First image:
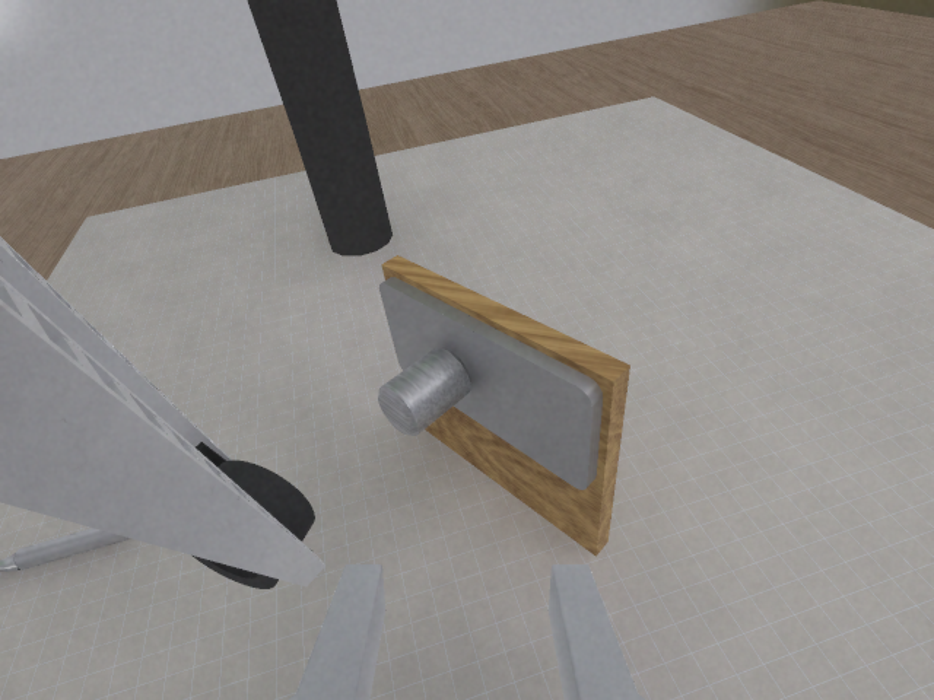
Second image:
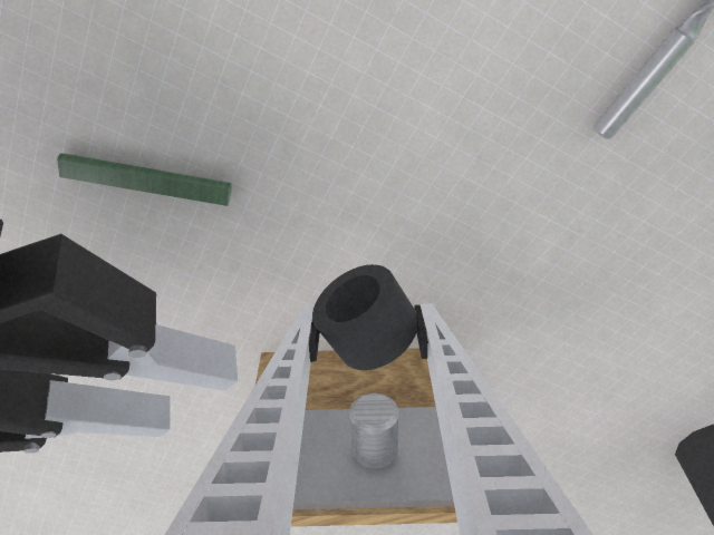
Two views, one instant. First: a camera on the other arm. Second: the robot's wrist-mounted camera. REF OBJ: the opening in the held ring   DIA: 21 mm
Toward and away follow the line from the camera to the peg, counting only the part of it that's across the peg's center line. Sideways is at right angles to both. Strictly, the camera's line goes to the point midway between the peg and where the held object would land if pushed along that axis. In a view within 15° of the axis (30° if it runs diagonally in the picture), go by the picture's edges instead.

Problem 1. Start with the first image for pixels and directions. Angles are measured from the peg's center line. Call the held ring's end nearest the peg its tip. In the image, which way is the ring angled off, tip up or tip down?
Tip up

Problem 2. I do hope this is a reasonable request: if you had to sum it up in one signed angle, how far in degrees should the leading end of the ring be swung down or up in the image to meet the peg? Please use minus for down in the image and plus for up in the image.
-18°

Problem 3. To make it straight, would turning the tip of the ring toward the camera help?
Yes

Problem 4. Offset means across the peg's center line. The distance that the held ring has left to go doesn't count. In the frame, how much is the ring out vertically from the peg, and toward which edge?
3.8 mm, toward the top edge

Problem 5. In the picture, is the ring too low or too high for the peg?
It's too high in the picture.

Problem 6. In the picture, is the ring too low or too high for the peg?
It's too high in the picture.
